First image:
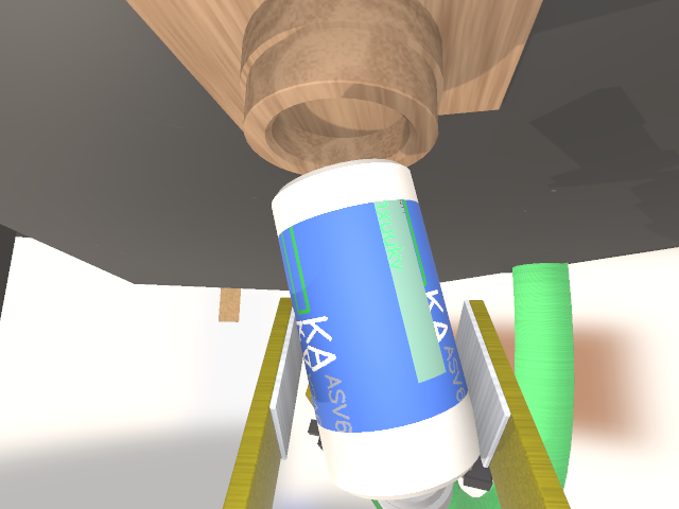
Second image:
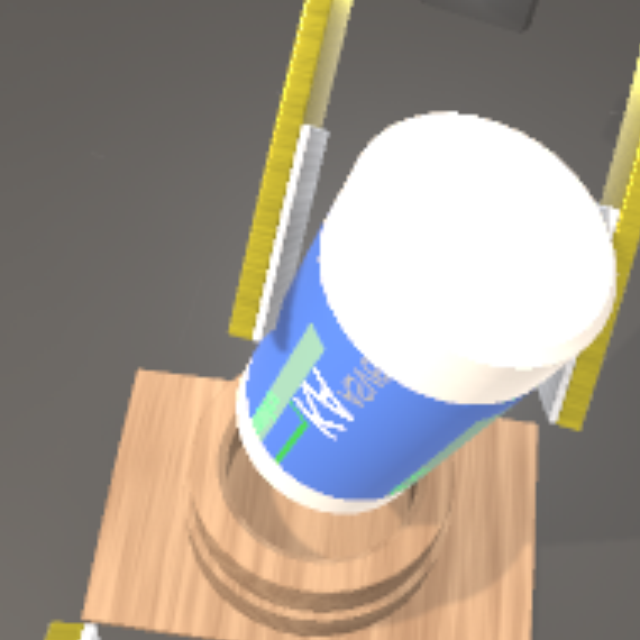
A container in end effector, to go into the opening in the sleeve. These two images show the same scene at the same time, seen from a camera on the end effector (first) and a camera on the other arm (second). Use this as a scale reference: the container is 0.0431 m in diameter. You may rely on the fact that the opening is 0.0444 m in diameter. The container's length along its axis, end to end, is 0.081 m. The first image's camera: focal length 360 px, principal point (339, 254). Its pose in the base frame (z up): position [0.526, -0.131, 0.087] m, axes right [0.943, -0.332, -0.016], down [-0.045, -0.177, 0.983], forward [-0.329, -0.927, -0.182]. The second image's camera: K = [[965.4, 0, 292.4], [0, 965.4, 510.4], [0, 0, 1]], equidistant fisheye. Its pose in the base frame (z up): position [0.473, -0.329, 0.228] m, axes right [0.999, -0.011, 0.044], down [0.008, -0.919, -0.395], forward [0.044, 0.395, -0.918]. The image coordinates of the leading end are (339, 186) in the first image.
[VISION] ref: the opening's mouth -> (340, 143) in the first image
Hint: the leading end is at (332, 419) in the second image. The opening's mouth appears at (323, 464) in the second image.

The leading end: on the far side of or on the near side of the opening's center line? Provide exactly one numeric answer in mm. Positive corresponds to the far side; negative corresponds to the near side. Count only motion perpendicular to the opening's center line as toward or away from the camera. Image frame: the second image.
3.1
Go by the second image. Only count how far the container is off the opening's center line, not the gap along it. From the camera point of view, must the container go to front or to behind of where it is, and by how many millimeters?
To front, 3.1 mm
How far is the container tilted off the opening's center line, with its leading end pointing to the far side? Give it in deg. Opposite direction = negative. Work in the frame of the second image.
5.6
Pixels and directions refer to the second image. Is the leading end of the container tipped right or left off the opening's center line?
left
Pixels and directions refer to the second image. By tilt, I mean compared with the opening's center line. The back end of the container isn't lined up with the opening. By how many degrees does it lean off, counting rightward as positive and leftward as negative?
+13.1°
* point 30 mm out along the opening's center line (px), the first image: (339, 233)
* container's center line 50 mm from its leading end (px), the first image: (378, 349)
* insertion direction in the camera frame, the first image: [0.02, -0.98, 0.18]
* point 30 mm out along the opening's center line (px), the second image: (333, 398)
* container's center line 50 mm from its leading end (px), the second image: (418, 317)
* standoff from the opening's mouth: 16.1 mm
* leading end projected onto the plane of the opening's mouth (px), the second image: (327, 452)
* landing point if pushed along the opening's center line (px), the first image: (340, 138)
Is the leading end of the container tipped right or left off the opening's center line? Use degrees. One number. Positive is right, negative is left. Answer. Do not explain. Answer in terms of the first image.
-13.9
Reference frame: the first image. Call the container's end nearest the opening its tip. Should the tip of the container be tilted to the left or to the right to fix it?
The tip should be tilted to the right.
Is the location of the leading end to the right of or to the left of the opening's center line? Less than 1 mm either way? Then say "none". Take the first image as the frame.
none
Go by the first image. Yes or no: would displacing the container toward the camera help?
No
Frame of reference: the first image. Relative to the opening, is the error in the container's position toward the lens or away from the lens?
Toward the lens
